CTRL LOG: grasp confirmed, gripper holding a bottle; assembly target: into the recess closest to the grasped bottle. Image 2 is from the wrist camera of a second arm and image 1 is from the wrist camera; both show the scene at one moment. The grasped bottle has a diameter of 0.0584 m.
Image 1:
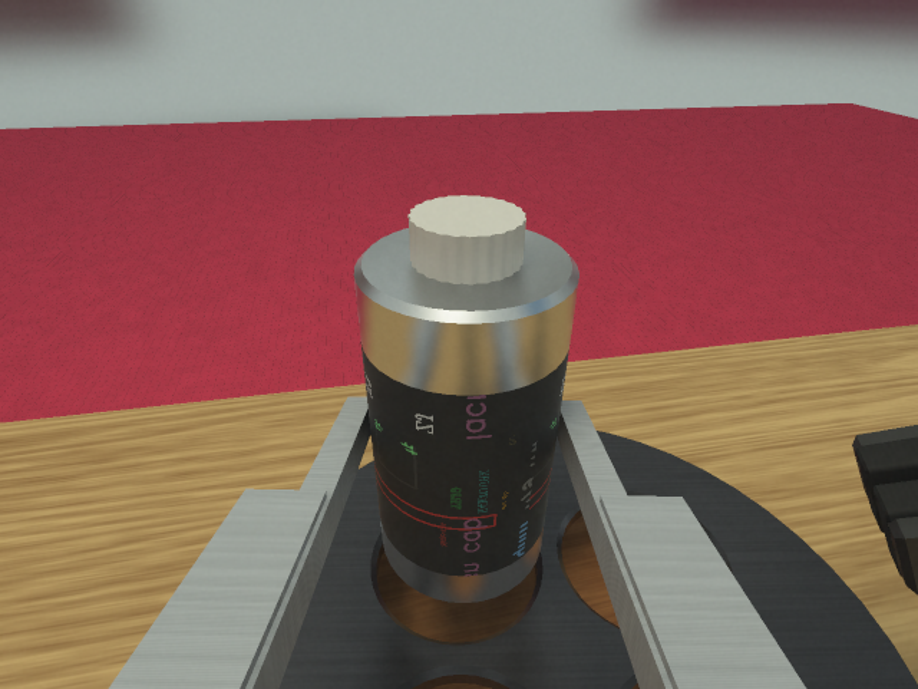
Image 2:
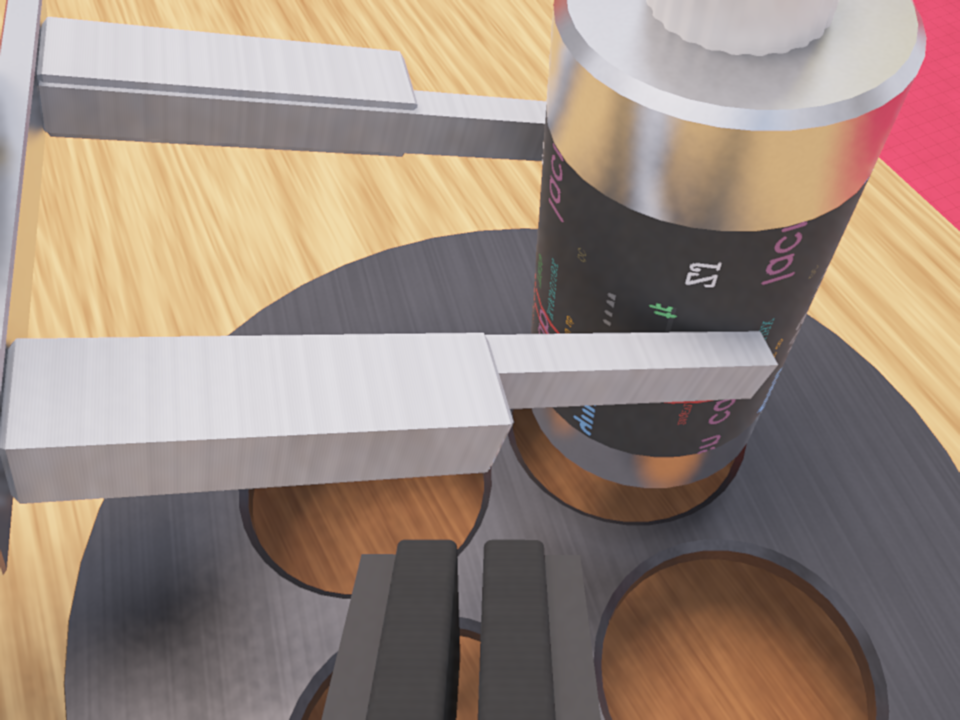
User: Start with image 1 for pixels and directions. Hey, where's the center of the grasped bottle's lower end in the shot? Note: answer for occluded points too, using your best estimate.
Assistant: [462, 531]
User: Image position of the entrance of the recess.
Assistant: [456, 559]
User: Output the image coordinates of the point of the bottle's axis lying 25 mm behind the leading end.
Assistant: [462, 484]
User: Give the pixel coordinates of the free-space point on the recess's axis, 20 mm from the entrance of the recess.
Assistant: [457, 524]
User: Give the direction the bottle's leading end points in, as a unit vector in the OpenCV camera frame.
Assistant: [-0.01, 0.83, 0.55]
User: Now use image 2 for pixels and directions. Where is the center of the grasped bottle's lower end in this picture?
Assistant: [640, 390]
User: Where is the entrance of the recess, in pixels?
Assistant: [625, 415]
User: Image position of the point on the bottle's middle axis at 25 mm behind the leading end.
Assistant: [655, 331]
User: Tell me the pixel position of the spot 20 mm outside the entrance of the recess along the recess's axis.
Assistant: [635, 372]
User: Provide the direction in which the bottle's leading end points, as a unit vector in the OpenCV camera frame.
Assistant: [0.00, 0.59, 0.81]
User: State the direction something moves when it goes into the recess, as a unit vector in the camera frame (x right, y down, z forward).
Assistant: [0.00, 0.59, 0.81]
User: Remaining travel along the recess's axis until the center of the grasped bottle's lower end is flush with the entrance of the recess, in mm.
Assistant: 14.0 mm
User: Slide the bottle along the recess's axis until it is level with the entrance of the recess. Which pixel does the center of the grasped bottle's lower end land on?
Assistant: [633, 420]
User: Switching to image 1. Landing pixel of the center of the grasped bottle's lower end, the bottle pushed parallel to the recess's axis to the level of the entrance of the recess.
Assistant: [461, 555]
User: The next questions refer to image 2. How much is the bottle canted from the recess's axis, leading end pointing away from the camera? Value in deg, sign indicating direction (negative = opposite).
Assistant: 0
